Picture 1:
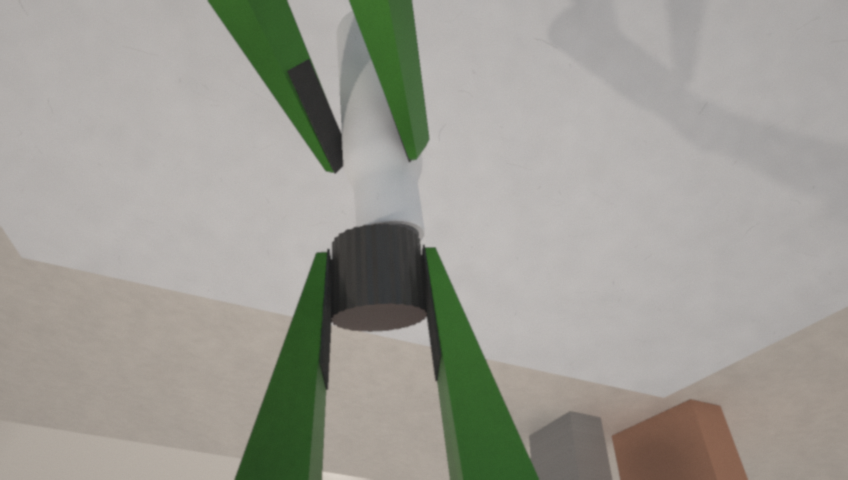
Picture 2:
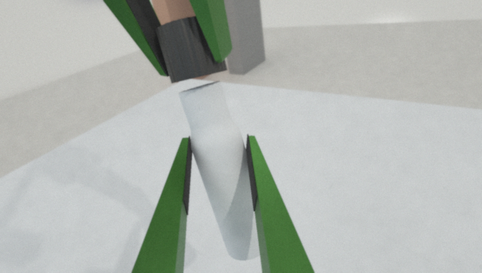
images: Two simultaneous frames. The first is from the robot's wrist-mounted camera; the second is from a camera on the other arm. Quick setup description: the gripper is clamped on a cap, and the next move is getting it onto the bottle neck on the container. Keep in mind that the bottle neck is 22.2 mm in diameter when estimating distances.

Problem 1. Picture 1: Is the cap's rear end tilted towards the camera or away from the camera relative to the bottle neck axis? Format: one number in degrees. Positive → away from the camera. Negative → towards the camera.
1
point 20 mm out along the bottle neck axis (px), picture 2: x=186, y=46
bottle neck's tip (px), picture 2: x=199, y=86
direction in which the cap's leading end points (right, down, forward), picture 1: [-0.09, -0.89, 0.44]
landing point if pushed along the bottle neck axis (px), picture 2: x=202, y=86
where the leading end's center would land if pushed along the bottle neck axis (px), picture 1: x=375, y=232
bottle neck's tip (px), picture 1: x=391, y=237
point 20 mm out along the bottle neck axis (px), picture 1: x=397, y=295
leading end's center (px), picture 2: x=199, y=76
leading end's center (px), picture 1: x=376, y=244
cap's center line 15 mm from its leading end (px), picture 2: x=191, y=44
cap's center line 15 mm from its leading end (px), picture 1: x=378, y=290
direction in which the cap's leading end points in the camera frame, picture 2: [0.22, 0.94, 0.27]
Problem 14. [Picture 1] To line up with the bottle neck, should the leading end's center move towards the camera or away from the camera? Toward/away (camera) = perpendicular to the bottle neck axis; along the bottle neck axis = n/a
away
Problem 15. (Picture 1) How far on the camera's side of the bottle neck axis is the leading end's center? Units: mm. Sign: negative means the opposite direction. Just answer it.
4.6
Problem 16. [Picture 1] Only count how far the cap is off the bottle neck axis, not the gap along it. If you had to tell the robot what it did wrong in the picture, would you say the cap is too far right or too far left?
I'd say it's too far left.
